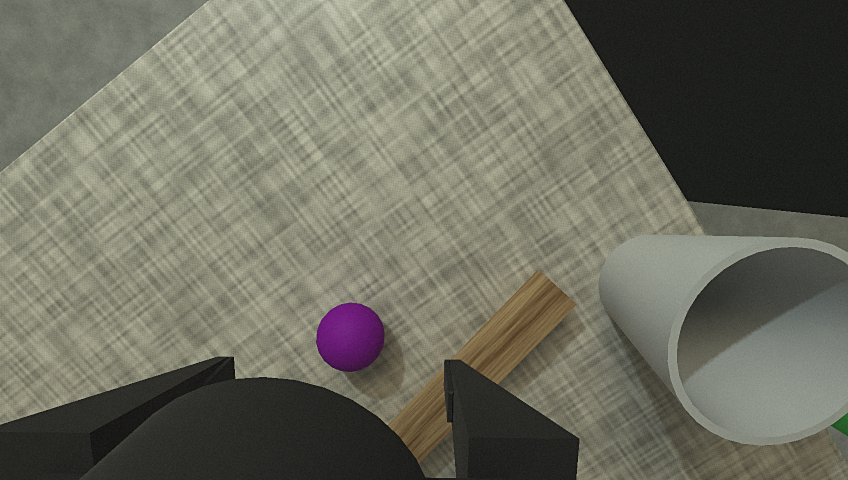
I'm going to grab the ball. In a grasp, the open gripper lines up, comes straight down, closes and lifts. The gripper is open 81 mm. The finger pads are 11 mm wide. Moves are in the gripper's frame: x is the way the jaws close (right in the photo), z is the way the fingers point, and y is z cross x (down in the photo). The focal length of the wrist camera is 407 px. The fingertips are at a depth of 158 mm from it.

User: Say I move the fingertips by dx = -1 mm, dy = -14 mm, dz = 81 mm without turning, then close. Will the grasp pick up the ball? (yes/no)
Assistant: no

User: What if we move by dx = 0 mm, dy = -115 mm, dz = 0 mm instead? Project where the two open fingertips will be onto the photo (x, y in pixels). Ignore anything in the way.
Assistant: (215, 55) and (451, 59)

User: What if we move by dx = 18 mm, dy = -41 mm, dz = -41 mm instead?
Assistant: (222, 300) and (519, 304)
